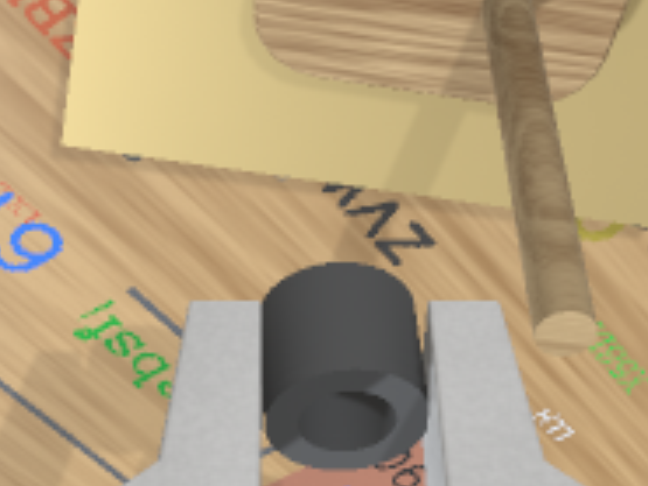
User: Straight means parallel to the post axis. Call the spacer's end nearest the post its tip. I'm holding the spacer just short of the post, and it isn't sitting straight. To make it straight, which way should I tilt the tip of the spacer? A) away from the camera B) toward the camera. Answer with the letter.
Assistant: A
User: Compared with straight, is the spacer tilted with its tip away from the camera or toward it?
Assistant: It's tilted with its tip toward the camera.
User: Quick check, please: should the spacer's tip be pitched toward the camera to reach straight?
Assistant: No
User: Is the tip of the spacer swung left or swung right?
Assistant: It's swung left.
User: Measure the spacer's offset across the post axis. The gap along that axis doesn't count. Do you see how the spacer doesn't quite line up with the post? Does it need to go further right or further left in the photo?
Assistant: It needs to go further right.
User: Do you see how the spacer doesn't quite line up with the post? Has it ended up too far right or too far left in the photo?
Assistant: It's ended up too far left.
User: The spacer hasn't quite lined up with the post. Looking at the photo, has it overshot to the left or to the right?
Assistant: It has overshot to the left.
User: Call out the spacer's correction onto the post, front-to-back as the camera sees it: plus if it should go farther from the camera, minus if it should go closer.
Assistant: +11.5 mm
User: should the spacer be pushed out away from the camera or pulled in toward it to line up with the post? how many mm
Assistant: pushed out away from the camera, 11.5 mm
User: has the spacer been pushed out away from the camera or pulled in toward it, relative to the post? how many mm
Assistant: pulled in toward the camera, 11.5 mm
